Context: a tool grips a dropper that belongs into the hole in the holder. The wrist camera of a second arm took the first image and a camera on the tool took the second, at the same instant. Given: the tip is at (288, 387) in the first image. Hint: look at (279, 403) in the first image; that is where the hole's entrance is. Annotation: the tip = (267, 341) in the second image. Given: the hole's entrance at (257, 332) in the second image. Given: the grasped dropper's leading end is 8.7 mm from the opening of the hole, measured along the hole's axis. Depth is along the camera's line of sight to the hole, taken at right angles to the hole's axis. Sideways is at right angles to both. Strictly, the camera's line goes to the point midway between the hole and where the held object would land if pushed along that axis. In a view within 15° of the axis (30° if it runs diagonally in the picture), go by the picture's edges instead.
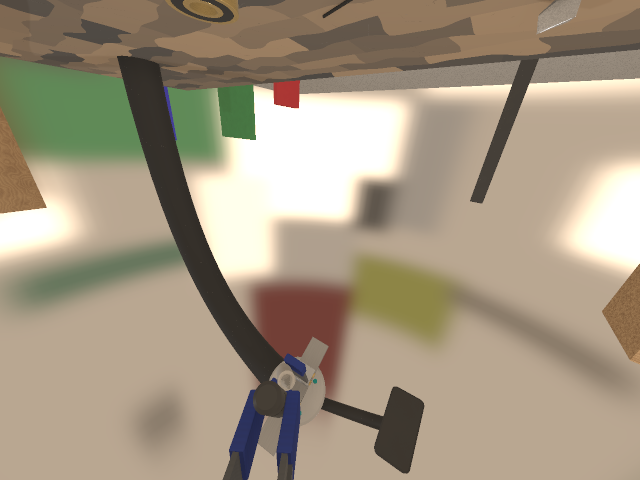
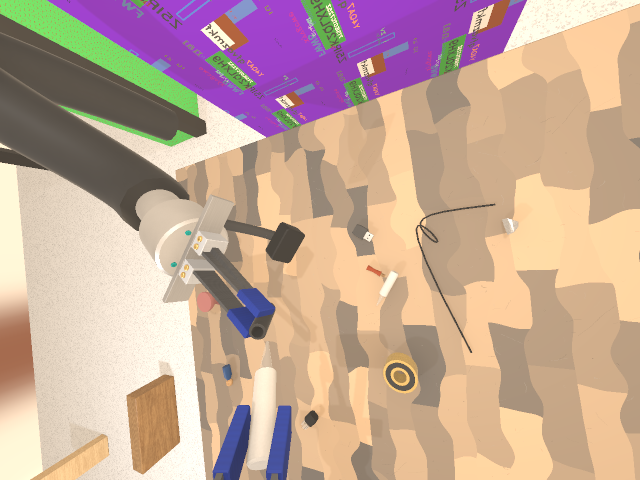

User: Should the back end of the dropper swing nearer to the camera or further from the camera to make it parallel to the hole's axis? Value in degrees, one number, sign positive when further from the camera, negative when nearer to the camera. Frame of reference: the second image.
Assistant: -15
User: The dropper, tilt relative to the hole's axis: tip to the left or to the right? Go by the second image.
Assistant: left
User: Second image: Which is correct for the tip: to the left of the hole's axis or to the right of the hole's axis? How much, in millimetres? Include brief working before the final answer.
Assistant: Tip at (267, 341), hole at (257, 332)
Gap along the axis ≈ 8.7 mm
Pushed straight in, it lands at (270, 333)
Its miss has a component of 12.6 px to the right
Scale that way ≈ 1.44 px/mm
Offset = 12.6 / 1.44 = 8.8 mm
=> right, 8.8 mm
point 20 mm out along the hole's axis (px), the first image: (284, 406)
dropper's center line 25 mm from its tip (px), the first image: (286, 379)
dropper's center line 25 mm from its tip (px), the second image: (265, 381)
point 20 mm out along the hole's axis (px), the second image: (248, 351)
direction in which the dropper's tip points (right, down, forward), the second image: [-0.15, -0.50, 0.85]
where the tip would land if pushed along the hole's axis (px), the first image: (286, 385)
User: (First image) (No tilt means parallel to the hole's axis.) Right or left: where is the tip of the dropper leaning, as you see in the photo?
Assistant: right
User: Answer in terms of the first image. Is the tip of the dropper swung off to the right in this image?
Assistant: Yes.
